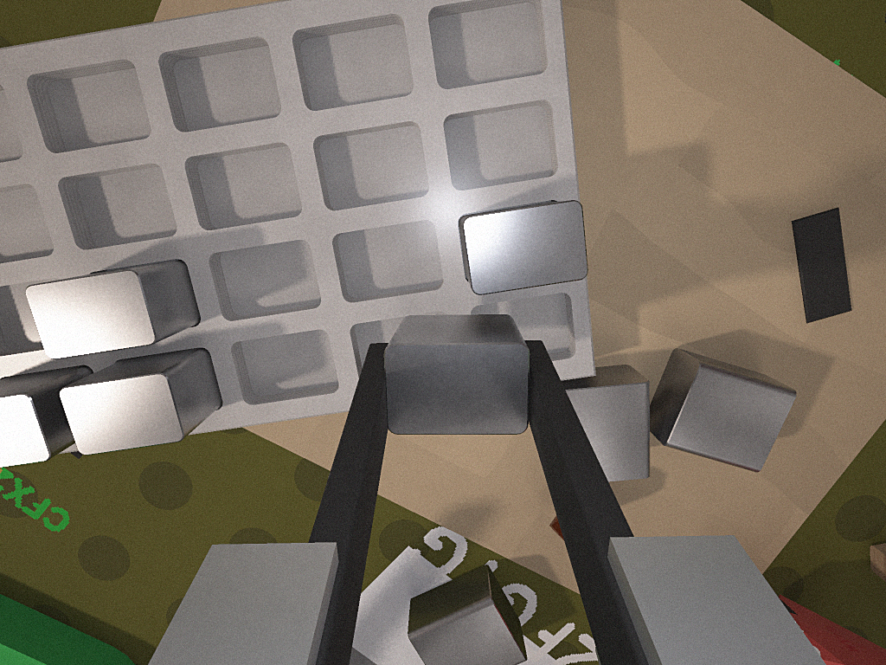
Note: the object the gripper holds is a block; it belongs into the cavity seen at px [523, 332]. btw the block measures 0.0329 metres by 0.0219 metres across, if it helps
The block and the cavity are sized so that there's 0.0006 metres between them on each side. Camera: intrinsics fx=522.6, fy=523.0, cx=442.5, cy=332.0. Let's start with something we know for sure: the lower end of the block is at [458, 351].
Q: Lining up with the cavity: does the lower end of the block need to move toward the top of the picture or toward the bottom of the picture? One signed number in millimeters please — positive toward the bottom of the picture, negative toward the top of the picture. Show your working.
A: Leading end at [458, 351], cavity at [523, 332]
Gap along the axis ≈ 22.9 mm
Pushed straight in, it lands at [455, 333]
Its miss has a component of 1.1 px toward the bottom of the picture
Scale that way ≈ 2.88 px/mm
Offset = 1.1 / 2.88 = 0.4 mm
Answer: -0.4
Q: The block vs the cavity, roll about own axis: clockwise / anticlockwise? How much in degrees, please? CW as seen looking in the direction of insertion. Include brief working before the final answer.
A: Across its leading end, its midline runs from [402, 351] to [513, 350]
Matched to the cavity, that would run from [403, 358] to [513, 343]
So it's rolled about 8° clockwise
Answer: clockwise, 8°
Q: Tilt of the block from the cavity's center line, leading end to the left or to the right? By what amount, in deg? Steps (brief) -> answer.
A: Leading end at [458, 351]
30 mm back along its center line: [457, 381]
If it were straight, that would be at [462, 383]
The difference has a component of 5.0 px to the left
At about 4.16 px/mm, that's 5.0 / 4.16 = 1.2 mm
Its rear end leans asin(1.2 / 30) = 2° that way, so its leading end points to the right
Answer: right, 2°
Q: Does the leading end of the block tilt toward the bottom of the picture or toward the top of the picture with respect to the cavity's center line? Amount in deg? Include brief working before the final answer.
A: Leading end at [458, 351]
30 mm back along its center line: [457, 381]
If it were straight, that would be at [462, 383]
The difference has a component of 1.8 px toward the top of the picture
At about 3.97 px/mm, that's 1.8 / 3.97 = 0.5 mm
Its rear end leans asin(0.5 / 30) = 1° that way, so its leading end points toward the bottom of the picture
Answer: down, 1°
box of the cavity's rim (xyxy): [469, 291, 576, 371]
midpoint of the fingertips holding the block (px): [456, 364]
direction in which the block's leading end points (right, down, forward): [0.04, -0.21, 0.98]
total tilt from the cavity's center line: 2°
